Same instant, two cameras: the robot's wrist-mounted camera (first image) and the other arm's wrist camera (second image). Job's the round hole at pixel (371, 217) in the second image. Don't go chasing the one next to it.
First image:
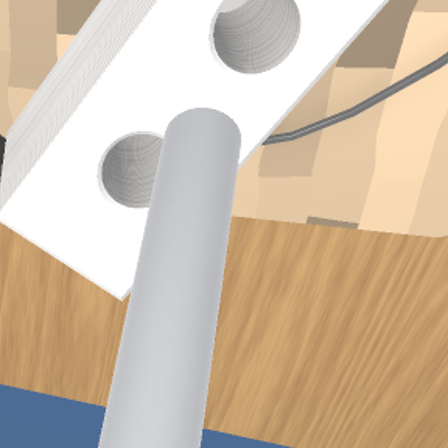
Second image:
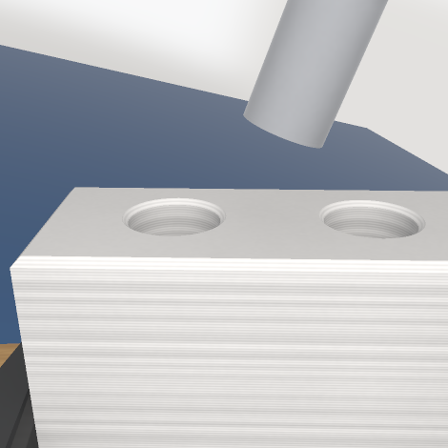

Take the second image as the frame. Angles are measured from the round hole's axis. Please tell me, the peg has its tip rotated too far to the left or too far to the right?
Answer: Too far to the left.
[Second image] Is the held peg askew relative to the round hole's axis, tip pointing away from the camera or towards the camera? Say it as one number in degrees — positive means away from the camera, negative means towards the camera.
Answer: -4
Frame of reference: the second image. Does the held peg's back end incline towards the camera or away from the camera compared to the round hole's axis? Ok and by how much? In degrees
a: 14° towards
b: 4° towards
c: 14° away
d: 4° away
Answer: d
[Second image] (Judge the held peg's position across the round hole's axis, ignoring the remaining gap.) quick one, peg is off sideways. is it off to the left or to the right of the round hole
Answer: to the left
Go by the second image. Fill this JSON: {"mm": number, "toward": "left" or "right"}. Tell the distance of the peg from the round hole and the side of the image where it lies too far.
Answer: {"mm": 11.8, "toward": "left"}
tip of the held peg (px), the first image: [202, 140]
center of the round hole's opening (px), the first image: [141, 173]
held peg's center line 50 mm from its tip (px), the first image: [150, 437]
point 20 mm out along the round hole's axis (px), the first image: [150, 232]
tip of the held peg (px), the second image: [283, 129]
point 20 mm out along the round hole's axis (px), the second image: [389, 56]
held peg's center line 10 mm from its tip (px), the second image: [316, 49]
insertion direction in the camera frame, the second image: [-0.01, 0.91, 0.40]
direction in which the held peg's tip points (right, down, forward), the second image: [-0.35, 0.86, 0.37]
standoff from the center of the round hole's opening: 11.3 mm
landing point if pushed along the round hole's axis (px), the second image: [279, 216]
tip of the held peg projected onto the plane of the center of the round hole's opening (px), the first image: [193, 111]
